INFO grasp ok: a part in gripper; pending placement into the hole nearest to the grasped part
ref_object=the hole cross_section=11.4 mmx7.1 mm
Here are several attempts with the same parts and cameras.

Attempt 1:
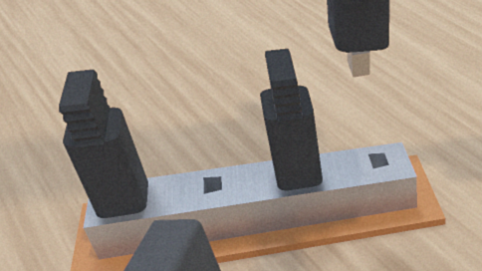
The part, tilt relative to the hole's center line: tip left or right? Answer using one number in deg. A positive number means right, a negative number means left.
-3
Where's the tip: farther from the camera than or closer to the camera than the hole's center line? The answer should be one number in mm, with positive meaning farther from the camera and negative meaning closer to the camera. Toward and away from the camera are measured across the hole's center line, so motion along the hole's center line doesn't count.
-9.6
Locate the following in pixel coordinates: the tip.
[358, 69]

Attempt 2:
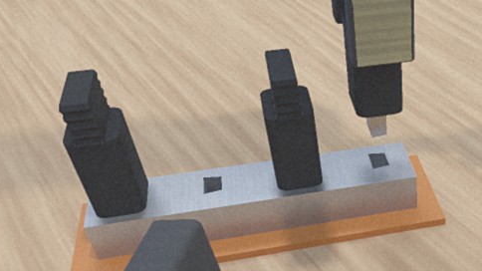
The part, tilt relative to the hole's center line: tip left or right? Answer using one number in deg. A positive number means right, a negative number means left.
0
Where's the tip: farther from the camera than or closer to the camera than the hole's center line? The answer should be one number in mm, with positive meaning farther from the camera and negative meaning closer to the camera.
0.0
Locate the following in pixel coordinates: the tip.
[377, 130]

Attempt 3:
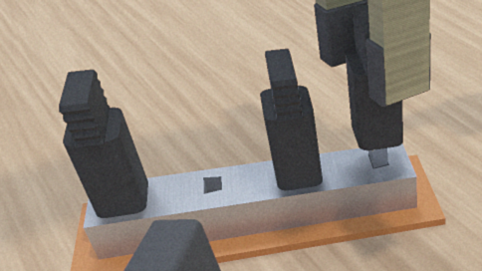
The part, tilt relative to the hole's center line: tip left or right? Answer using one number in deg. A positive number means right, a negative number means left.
0
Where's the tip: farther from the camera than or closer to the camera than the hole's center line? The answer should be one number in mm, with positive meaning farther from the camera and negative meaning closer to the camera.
-0.3
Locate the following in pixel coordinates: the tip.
[378, 160]

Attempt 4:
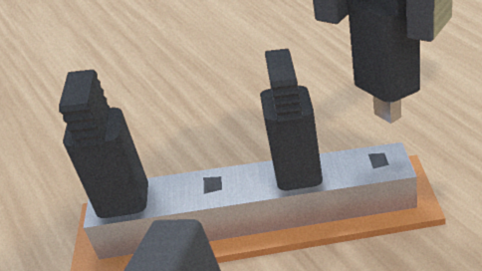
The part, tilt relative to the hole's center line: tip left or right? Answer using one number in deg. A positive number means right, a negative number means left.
0
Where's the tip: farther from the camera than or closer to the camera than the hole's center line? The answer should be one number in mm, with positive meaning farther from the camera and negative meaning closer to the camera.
1.5
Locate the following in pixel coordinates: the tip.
[388, 116]

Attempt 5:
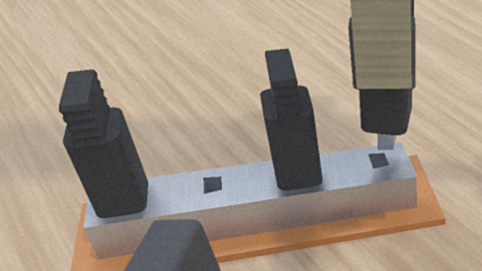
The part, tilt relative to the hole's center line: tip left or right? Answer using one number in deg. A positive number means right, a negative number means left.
-1
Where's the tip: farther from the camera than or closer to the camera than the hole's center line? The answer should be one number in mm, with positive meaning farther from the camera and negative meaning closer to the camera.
0.6
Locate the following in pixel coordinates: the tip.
[387, 143]

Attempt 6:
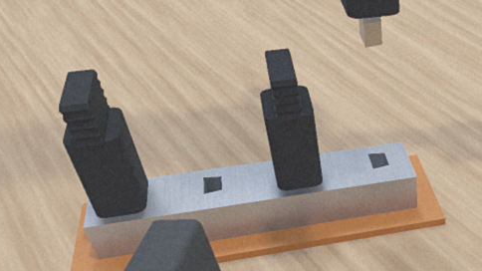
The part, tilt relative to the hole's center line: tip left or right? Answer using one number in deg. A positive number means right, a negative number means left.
0
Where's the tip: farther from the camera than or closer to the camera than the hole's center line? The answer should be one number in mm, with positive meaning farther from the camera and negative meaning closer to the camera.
0.0
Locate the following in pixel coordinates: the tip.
[371, 40]

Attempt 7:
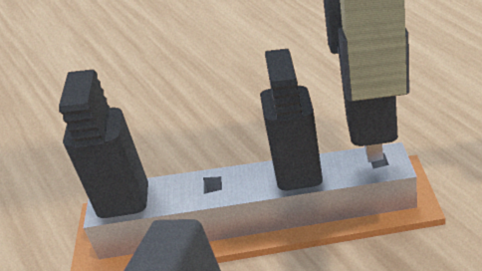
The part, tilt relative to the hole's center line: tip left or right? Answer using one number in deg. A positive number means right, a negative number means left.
1
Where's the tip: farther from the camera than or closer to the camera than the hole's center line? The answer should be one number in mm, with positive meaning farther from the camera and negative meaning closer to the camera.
-6.0
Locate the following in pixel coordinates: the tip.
[374, 154]

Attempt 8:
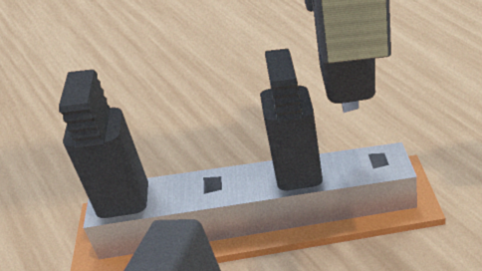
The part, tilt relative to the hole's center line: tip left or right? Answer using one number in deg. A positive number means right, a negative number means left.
-1
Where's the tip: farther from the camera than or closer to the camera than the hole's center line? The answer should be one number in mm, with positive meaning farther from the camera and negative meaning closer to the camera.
3.0
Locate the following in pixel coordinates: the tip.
[348, 102]
